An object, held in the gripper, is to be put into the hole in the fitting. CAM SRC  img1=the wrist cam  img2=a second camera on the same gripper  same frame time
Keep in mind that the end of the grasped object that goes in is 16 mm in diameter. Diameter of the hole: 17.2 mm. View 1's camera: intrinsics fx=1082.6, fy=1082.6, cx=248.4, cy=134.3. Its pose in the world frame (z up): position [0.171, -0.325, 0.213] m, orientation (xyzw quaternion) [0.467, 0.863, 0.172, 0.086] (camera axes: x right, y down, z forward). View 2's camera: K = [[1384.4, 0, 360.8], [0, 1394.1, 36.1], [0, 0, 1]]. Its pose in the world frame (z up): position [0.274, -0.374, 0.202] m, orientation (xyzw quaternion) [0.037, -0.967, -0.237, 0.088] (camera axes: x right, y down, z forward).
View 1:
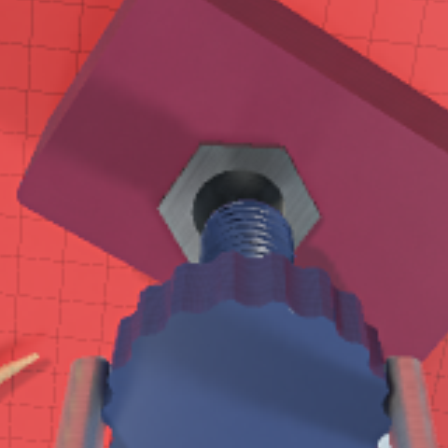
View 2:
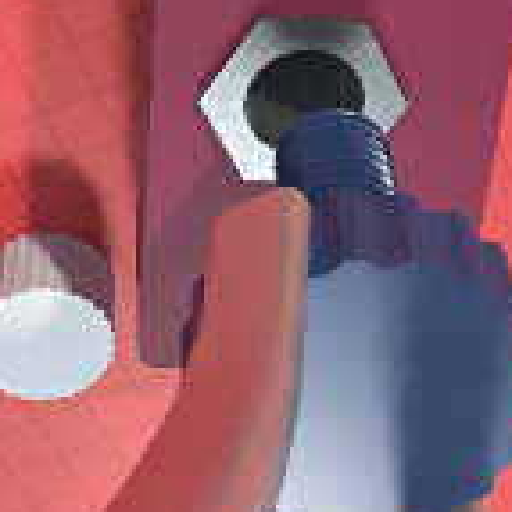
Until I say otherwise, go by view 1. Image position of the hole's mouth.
(239,212)

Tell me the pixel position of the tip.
(247,238)

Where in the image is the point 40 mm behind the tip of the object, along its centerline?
(246,388)

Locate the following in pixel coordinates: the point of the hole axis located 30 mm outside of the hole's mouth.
(239,296)

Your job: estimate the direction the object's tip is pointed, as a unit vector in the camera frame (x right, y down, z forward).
[0.00, -0.43, 0.90]

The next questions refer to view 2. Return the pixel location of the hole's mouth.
(304,103)

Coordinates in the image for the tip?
(331,155)

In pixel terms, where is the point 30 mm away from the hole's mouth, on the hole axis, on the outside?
(333,228)

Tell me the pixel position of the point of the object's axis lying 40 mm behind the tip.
(360,363)

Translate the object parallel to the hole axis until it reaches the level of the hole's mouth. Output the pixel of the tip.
(319,105)

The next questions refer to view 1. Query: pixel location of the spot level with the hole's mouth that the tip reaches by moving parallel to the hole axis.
(246,204)

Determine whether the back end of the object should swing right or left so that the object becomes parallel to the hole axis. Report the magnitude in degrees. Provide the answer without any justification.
right, 1°

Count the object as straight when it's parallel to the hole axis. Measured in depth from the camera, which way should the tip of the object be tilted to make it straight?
Away from the camera

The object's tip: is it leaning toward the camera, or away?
toward

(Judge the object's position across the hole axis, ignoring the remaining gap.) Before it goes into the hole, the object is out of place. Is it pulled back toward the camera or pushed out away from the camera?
Pulled back

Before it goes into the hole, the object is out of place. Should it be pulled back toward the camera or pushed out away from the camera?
Pushed out

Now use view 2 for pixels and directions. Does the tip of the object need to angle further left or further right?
Further left

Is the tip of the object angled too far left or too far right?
Too far right
